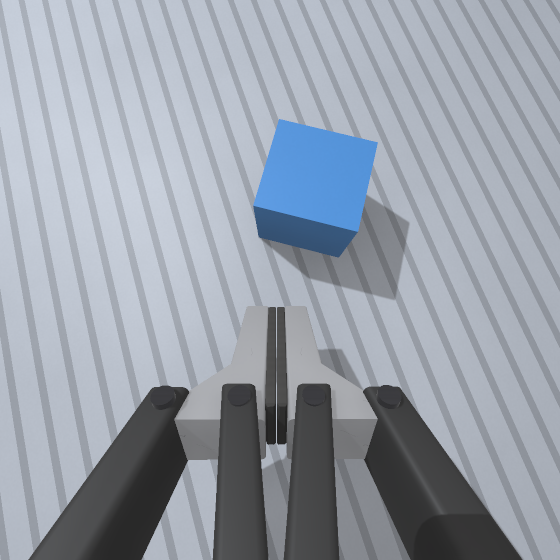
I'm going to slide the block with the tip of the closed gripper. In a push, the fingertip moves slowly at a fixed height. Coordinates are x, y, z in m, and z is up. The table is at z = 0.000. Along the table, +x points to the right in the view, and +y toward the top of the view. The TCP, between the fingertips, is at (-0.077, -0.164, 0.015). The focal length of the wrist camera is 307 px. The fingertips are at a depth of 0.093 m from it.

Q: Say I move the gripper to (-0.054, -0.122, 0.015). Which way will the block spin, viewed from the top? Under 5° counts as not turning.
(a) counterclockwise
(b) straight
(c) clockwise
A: a

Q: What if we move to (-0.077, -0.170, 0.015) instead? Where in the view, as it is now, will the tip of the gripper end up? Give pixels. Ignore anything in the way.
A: (276, 345)

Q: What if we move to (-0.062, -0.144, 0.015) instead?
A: (323, 263)
